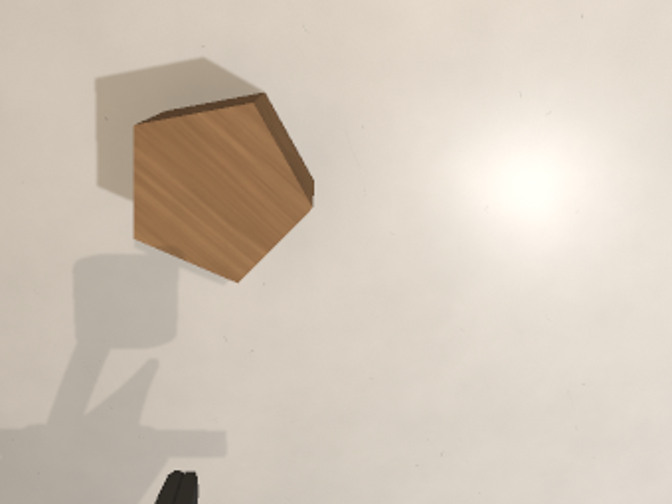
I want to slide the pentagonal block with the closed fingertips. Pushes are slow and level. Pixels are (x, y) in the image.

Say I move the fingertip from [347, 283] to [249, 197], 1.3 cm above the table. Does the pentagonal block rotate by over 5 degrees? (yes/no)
no
